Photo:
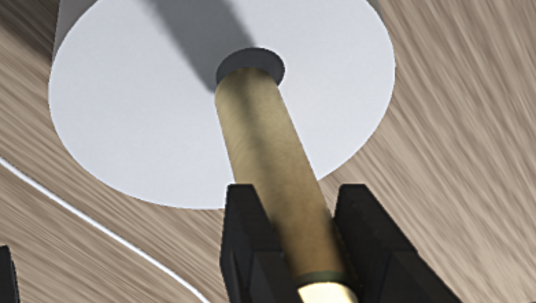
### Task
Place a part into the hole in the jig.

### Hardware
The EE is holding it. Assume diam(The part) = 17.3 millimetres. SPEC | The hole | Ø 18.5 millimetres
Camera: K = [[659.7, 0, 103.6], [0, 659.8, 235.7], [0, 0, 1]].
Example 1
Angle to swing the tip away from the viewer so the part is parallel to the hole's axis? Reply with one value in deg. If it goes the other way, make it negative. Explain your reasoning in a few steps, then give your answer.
Tip at (244, 93)
50 mm back along its center line: (281, 202)
If it were straight, that would be at (260, 241)
The difference has a component of 30.3 px toward the viewer
At about 2.56 px/mm, that's 30.3 / 2.56 = 11.8 mm
Its back end leans asin(11.8 / 50) = 14° that way, so its tip points away from the viewer
Answer: -14

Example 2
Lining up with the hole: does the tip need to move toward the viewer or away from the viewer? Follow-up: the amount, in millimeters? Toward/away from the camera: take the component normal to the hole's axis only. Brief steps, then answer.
Tip at (244, 93), hole at (250, 74)
Gap along the axis ≈ 2.0 mm
Pushed straight in, it lands at (244, 88)
Its miss has a component of 12.5 px away from the viewer
Scale that way ≈ 2.72 px/mm
Offset = 12.5 / 2.72 = 4.6 mm
Answer: Toward, 4.6 mm

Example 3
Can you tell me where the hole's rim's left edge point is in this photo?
(216, 80)

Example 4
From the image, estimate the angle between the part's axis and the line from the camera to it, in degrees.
30 degrees
